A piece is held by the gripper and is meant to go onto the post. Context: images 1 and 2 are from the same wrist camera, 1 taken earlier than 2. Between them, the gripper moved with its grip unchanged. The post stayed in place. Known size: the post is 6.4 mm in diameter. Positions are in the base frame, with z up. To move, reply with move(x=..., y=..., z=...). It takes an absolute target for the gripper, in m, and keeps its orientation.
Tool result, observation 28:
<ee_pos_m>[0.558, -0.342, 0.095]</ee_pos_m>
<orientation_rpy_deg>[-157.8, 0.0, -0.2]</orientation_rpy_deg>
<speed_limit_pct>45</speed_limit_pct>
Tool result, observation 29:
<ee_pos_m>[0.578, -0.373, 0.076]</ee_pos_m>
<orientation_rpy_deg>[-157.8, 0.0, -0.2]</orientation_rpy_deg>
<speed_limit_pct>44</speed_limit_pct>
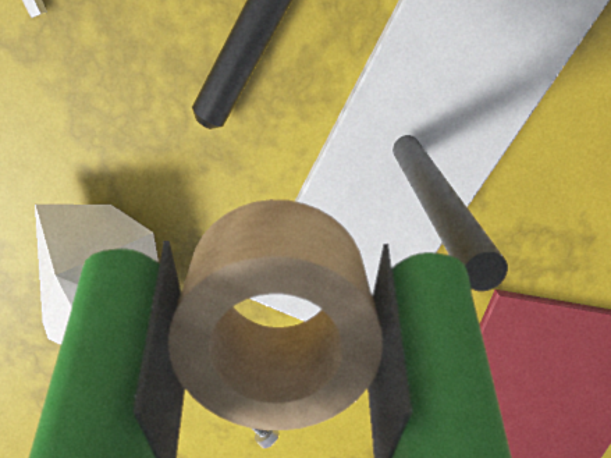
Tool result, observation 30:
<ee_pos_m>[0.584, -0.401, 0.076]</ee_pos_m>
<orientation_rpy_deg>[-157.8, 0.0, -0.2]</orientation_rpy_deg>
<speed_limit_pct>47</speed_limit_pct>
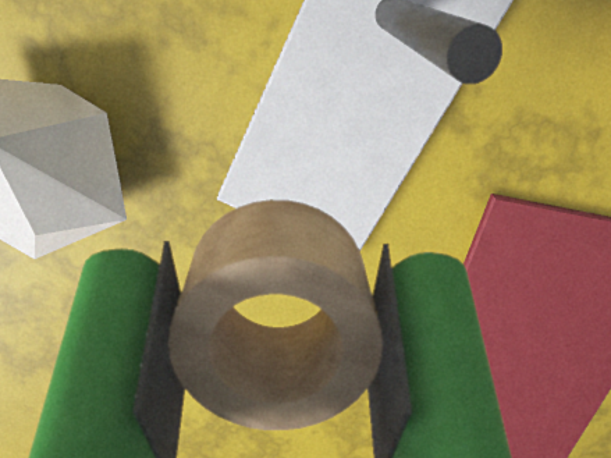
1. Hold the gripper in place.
move(x=0.584, y=-0.401, z=0.076)
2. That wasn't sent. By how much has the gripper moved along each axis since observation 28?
[0.026, -0.059, -0.019]
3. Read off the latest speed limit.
47%
